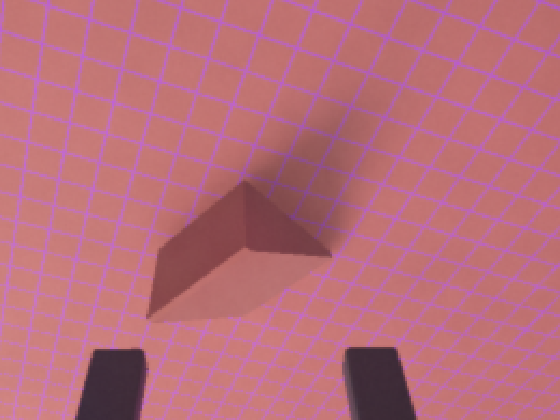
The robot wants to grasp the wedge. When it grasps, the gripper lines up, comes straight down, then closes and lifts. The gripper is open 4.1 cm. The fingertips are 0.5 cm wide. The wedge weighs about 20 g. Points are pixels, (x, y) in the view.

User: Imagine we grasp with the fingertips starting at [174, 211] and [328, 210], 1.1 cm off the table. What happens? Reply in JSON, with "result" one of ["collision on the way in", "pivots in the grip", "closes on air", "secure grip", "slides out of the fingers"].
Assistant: {"result": "slides out of the fingers"}
